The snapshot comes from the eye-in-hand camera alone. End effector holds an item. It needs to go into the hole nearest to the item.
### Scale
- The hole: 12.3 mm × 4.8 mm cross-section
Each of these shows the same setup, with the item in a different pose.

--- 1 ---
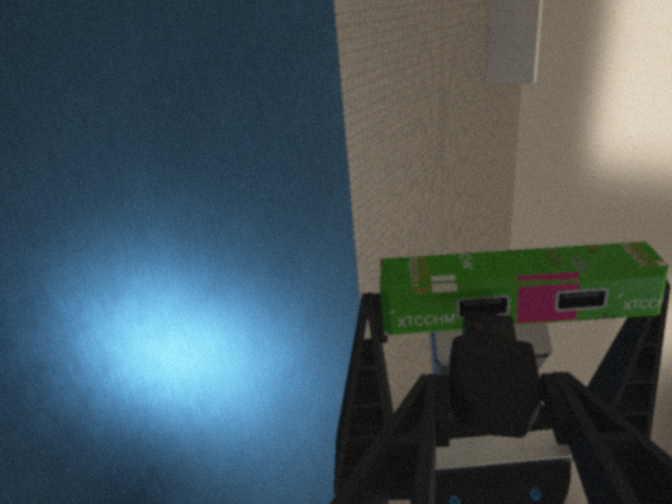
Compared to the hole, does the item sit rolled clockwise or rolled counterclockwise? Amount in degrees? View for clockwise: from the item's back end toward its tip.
9° clockwise

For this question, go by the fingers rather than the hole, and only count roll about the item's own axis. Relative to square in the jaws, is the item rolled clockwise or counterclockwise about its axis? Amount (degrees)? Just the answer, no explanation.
9° clockwise

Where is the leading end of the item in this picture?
x=486, y=320

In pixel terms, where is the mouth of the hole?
x=483, y=306

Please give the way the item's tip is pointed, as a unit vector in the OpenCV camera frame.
[0.00, -0.49, 0.87]

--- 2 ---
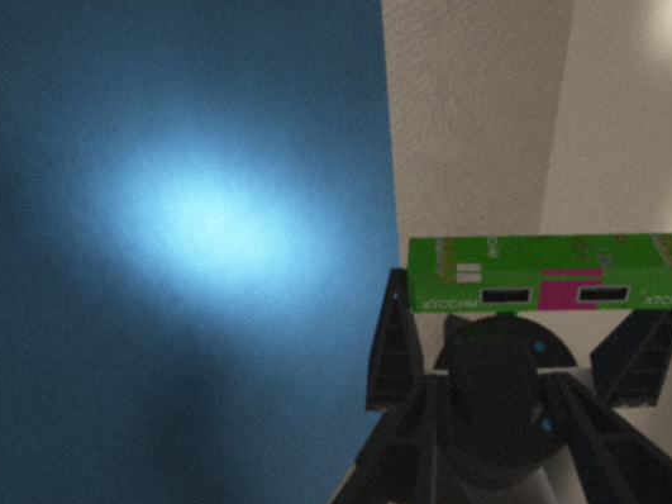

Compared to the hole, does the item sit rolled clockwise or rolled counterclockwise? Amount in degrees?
0°

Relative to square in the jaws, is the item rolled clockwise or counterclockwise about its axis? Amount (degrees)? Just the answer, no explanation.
1° counterclockwise

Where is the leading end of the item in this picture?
x=481, y=334

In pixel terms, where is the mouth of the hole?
x=505, y=295

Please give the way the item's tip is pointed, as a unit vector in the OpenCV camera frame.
[-0.06, -0.34, 0.94]
